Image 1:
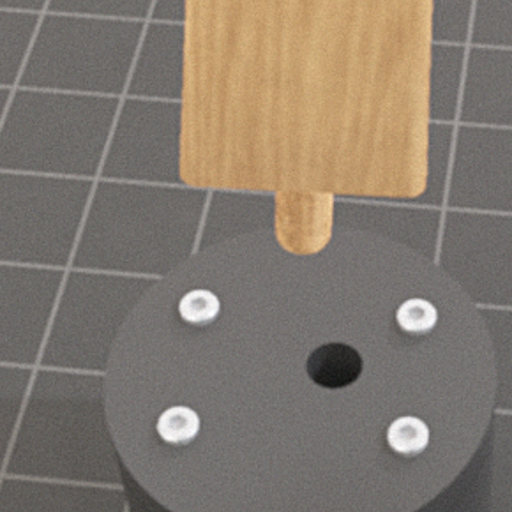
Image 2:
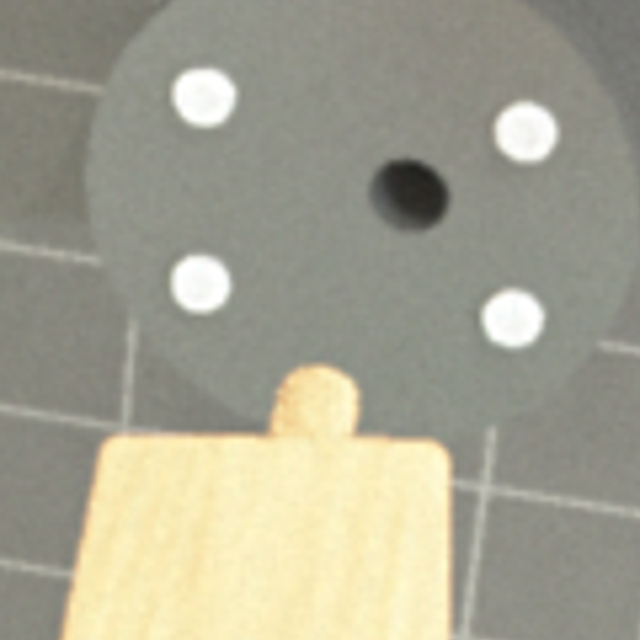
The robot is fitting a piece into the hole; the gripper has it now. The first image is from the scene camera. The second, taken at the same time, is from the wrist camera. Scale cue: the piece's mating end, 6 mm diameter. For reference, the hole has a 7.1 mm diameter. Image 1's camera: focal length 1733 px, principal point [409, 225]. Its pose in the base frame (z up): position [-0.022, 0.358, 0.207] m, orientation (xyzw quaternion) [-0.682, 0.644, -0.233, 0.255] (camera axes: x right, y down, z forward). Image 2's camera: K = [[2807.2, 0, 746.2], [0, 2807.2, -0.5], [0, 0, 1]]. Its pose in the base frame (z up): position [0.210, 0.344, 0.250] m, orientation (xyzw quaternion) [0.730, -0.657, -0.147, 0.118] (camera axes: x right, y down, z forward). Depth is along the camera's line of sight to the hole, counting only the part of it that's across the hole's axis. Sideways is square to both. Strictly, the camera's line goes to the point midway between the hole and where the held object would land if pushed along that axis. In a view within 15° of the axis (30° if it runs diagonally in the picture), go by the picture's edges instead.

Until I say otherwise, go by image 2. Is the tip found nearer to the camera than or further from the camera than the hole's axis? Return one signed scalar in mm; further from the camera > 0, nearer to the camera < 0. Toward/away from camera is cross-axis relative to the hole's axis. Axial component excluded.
4
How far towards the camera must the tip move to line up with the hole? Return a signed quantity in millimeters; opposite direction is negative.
4
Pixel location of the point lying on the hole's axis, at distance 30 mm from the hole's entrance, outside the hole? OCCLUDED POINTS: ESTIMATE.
[341, 366]
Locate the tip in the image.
[318, 399]
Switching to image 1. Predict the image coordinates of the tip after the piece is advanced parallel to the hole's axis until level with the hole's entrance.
[316, 388]
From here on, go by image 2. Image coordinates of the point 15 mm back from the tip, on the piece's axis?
[293, 515]
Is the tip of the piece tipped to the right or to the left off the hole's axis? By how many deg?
6° left
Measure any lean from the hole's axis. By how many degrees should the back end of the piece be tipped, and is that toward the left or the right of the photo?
6°, toward the left.
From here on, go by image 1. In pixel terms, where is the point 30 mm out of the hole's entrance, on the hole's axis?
[322, 204]
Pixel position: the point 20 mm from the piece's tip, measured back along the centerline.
[307, 114]
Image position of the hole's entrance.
[334, 365]
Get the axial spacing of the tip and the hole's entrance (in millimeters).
29
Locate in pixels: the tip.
[303, 233]
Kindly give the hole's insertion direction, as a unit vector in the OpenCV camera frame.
[0.01, 0.65, 0.76]
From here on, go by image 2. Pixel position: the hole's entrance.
[409, 195]
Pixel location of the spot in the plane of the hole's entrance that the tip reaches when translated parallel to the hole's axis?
[386, 230]
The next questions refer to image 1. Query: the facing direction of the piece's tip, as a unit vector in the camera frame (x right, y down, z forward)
[-0.07, 0.60, 0.80]
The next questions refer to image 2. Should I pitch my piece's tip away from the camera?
Yes.
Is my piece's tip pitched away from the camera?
No.
